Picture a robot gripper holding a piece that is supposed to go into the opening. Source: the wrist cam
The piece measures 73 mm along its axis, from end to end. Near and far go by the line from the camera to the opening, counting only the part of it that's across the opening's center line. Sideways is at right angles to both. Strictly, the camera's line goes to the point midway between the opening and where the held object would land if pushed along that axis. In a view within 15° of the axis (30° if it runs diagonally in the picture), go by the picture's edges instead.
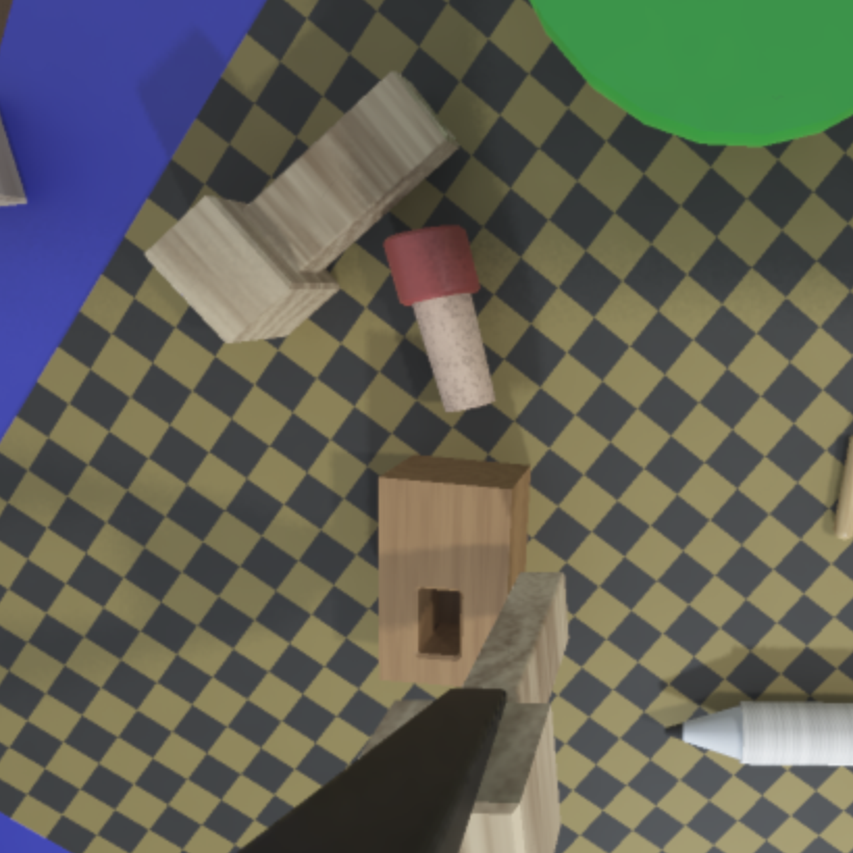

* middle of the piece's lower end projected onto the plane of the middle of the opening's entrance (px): (555, 577)
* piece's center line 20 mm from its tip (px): (525, 654)
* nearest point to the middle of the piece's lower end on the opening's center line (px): (416, 654)
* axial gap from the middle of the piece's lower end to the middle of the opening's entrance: 16 mm
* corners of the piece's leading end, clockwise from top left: (524, 573), (561, 573), (565, 634), (529, 634)
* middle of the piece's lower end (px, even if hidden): (545, 604)
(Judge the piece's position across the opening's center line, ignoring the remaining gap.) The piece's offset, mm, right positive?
21 mm
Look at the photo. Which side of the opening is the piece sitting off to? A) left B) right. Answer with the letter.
B
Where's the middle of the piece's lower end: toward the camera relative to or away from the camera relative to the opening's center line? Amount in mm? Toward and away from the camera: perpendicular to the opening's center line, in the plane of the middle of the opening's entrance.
28 mm toward
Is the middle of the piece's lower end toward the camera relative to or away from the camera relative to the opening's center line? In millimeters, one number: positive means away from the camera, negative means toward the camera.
-28
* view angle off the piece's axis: 34.1°
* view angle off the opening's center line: 31.9°
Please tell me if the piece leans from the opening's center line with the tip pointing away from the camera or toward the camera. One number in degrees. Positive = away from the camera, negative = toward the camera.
-7.0
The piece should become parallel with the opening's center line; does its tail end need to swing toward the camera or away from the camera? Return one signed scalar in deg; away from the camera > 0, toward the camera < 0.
-7.0
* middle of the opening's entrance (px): (437, 624)
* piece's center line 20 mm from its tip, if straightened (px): (529, 645)
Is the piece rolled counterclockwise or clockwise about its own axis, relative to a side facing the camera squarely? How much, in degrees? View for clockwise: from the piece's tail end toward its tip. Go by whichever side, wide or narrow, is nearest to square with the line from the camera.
22.8° counterclockwise
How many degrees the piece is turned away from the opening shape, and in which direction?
5.7° counterclockwise
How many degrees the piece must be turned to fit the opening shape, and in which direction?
5.7° clockwise
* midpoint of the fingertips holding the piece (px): (485, 769)
